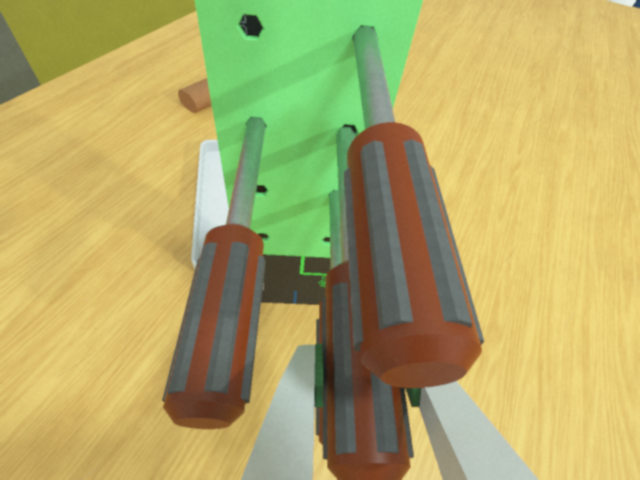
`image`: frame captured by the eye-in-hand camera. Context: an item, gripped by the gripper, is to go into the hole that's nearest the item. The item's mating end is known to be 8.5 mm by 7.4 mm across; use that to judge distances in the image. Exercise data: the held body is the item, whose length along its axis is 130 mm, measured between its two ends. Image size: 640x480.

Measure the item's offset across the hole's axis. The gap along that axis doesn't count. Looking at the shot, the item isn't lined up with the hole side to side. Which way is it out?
Left

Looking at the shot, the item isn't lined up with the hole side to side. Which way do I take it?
Right
